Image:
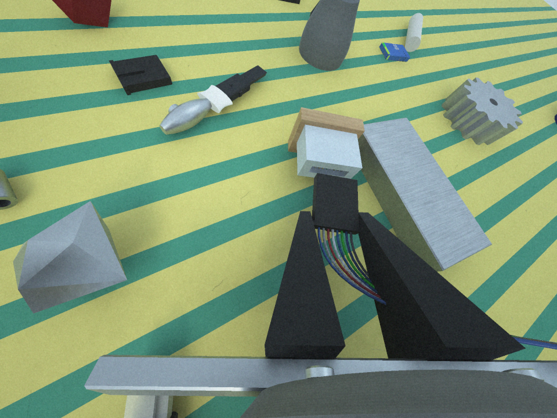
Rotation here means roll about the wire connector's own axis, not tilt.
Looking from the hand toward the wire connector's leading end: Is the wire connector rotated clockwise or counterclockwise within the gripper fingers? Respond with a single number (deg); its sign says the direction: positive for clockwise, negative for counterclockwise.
7
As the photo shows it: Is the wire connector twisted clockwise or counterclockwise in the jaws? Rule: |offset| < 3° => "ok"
Clockwise
